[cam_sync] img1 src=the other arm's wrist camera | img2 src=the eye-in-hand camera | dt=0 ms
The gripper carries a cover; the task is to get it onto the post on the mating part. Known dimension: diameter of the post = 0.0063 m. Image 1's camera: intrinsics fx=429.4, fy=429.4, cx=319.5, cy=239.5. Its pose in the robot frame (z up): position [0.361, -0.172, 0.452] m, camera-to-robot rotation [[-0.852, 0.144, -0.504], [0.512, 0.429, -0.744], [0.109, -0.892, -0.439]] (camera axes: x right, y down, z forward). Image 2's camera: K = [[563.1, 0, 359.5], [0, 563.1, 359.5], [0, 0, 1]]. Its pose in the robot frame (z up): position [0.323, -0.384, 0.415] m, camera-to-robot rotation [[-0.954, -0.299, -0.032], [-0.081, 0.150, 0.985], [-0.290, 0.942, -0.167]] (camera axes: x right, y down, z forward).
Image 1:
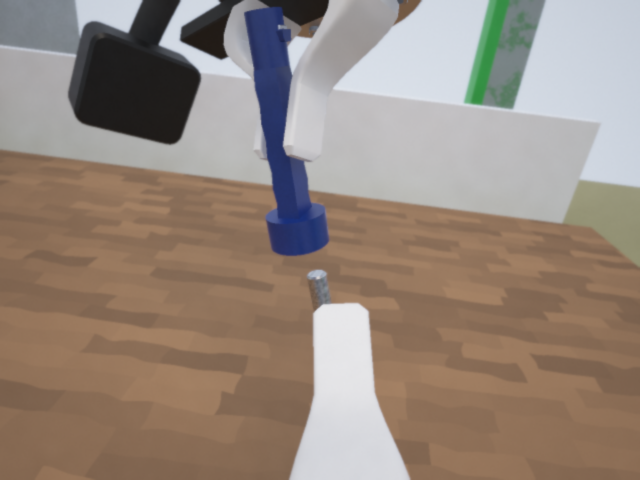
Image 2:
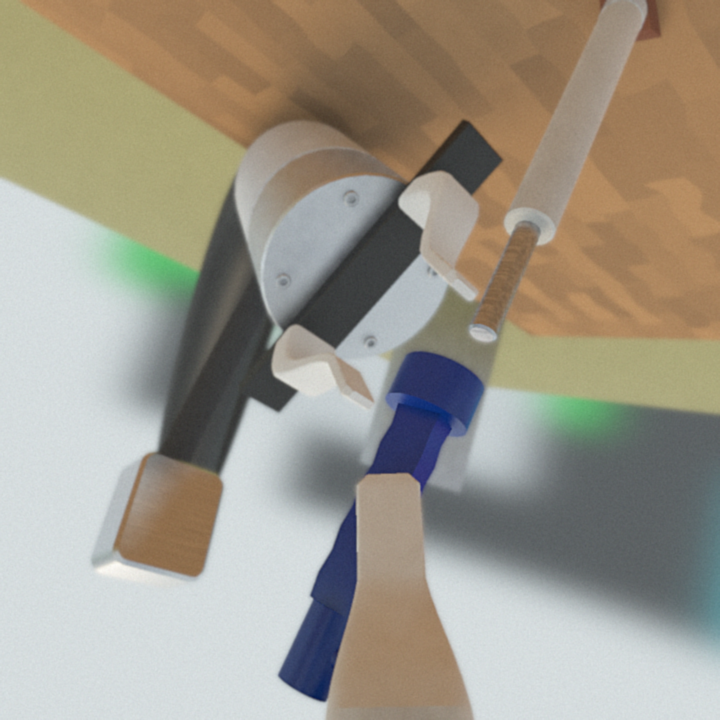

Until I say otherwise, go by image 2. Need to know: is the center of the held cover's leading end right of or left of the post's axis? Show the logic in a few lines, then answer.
Leading end at (444, 373), post at (481, 335)
Gap along the axis ≈ 11.7 mm
Pushed straight on, it lands at (464, 328)
Its miss has a component of 17.9 px left
Scale that way ≈ 4.76 px/mm
Offset = 17.9 / 4.76 = 3.8 mm
So: Left

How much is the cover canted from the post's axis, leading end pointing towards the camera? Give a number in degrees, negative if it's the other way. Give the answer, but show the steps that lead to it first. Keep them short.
If it were straight, the cover would be seen about 64° from end-on
It's seen about 68° from end-on
Its back end leans 68 - 64 = 4° farther from the camera, so its leading end points closer to the camera
So: 4

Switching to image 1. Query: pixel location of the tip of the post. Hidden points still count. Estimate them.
(316, 273)

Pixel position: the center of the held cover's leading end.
(300, 243)

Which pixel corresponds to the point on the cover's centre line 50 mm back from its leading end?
(271, 65)

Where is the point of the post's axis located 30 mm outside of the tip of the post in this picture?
(298, 181)

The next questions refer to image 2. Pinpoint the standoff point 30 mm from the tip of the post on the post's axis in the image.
(426, 459)

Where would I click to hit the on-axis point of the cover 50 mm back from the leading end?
(335, 613)

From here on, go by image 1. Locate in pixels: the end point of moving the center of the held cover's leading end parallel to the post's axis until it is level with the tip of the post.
(307, 278)

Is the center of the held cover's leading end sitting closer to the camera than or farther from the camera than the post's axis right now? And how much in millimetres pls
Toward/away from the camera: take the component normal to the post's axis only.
Closer, 2.3 mm

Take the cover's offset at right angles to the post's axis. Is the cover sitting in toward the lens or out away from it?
in
